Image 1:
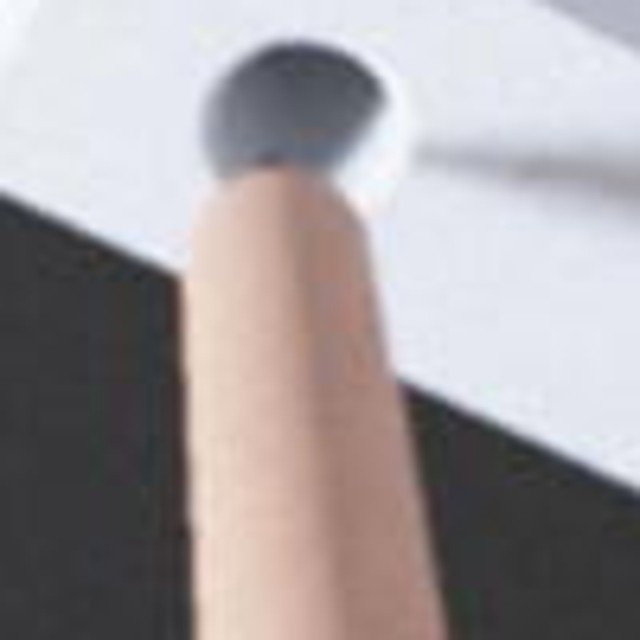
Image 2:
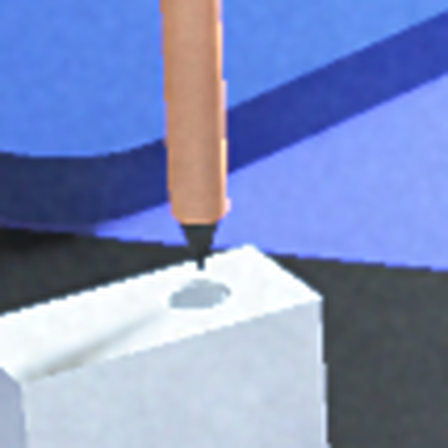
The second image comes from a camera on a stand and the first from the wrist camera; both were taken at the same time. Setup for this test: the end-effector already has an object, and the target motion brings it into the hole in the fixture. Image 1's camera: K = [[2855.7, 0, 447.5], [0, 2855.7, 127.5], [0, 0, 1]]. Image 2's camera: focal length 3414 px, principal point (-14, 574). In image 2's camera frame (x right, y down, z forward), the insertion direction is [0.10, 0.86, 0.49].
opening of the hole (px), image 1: (305, 129)
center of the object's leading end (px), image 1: (269, 159)
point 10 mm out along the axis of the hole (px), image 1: (302, 217)
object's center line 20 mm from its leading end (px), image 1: (287, 324)
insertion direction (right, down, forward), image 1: [-0.03, -0.48, 0.88]
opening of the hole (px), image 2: (196, 294)
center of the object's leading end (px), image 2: (201, 271)
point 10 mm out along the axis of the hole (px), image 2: (192, 241)
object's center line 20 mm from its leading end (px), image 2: (196, 168)
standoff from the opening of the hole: 3.5 mm
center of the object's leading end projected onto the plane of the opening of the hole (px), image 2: (202, 290)
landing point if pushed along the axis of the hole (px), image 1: (270, 129)

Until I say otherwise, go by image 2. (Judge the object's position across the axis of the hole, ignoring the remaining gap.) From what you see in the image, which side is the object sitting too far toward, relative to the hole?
The right

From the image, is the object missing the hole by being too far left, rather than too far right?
No

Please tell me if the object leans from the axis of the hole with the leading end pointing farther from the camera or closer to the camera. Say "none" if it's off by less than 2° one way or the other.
farther

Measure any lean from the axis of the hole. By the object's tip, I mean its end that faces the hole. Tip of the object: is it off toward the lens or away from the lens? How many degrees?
Away from the lens, 6°

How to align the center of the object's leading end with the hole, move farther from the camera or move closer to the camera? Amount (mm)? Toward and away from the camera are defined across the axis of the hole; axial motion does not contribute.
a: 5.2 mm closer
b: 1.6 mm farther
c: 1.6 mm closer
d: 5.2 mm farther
c

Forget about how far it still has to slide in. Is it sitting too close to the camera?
No
